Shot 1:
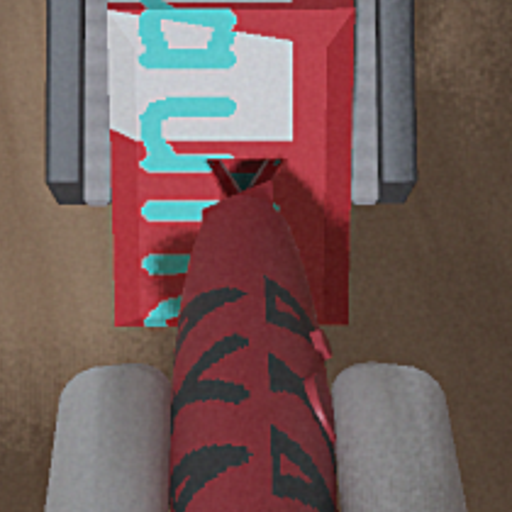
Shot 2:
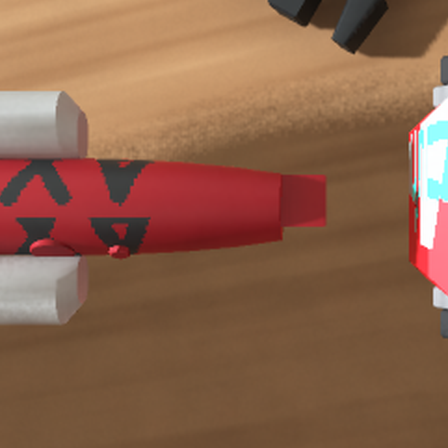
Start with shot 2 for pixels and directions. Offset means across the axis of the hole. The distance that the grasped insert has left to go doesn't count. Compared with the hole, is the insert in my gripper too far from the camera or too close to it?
It's too close to the camera.
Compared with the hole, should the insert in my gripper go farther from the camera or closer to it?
It should go farther from the camera.
